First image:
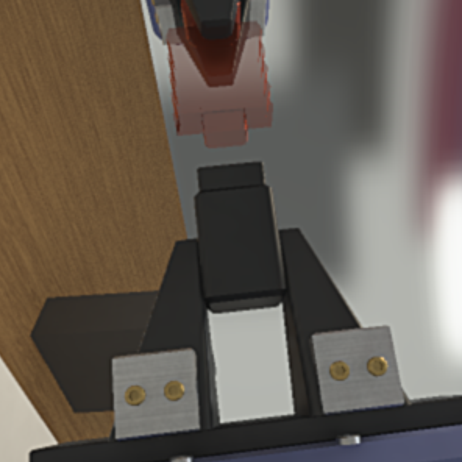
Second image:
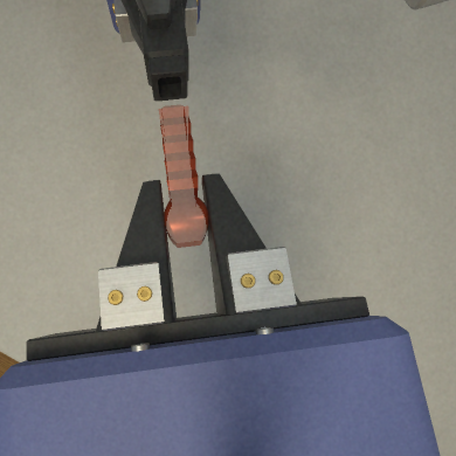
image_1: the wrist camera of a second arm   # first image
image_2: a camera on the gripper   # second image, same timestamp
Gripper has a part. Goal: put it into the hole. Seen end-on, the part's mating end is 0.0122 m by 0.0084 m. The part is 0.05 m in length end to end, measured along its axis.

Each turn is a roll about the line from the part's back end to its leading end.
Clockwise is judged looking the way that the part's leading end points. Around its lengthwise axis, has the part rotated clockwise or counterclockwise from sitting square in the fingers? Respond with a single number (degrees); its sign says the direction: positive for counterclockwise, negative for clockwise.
0
